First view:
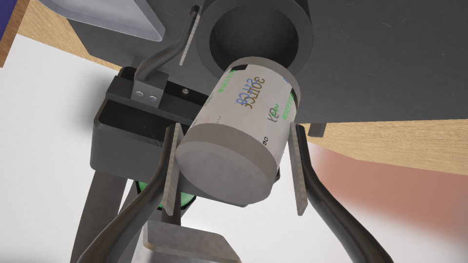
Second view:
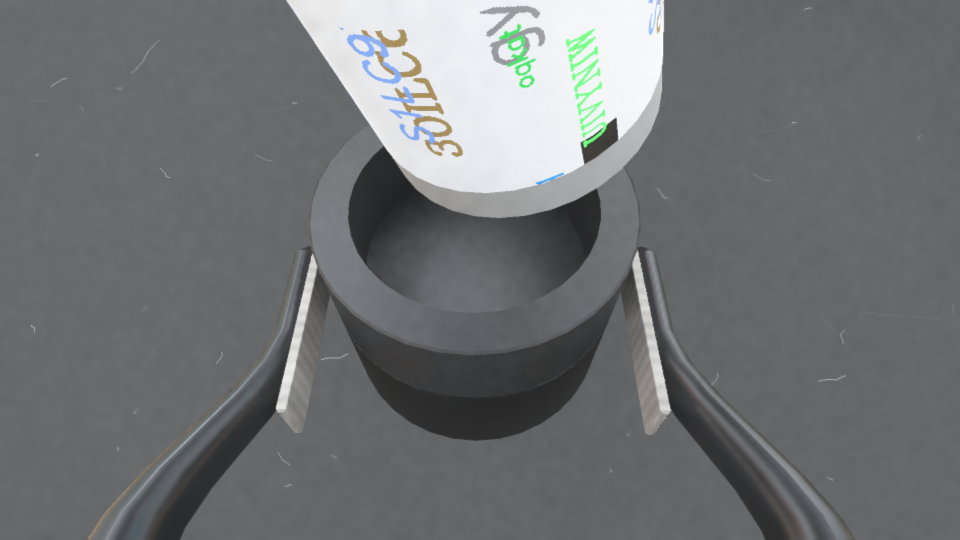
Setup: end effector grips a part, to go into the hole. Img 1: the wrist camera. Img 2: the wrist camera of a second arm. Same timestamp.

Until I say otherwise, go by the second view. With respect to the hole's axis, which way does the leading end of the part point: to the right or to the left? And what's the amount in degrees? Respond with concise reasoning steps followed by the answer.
Leading end at (521, 111)
10 mm back along its center line: (503, 52)
If it were straight, that would be at (526, 43)
The difference has a component of 22.7 px to the left
At about 8.62 px/mm, that's 22.7 / 8.62 = 2.6 mm
Its rear end leans asin(2.6 / 10) = 15° that way, so its leading end points to the right
Answer: 15° right
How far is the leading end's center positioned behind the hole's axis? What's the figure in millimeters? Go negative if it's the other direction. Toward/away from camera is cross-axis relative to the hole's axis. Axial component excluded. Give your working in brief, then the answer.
The second view: leading end at (521, 111), hole at (474, 201)
The first view: leading end at (261, 88), hole at (253, 47)
Let g be the gap along the axis, d the offset away from the second view's camera, and s the offset to the right in the second view
s ≈ 6.6 mm
In the second view it looks 11.7 mm out along the axis: 0.64 g + 0.77 d - 0.04 s = 11.7
In the first view it looks 17.0 mm out along the axis: 0.58 g - 0.73 d + 0.37 s = 17.0
Solving: g = 21.8 mm, d = -2.6 mm
Answer: -2.6
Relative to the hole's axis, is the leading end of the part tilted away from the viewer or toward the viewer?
away
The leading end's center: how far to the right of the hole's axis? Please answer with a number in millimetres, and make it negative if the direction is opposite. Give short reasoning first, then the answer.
Leading end at (521, 111), hole at (474, 201)
Gap along the axis ≈ 21.9 mm
Pushed straight in, it lands at (513, 214)
Its miss has a component of 39.7 px to the right
Scale that way ≈ 6.01 px/mm
Offset = 39.7 / 6.01 = 6.6 mm
Answer: +6.6
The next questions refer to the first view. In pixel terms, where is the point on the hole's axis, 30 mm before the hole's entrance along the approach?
(250, 92)
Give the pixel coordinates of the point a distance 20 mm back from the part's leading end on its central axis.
(246, 120)
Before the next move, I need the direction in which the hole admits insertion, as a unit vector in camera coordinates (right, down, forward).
[0.08, -0.79, 0.60]
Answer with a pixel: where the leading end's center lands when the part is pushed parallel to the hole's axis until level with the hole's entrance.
(262, 57)
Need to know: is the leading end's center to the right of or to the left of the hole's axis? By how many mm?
4.6 mm right
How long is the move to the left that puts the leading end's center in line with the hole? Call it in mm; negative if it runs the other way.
+4.6
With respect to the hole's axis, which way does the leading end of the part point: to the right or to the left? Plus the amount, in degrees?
16° right
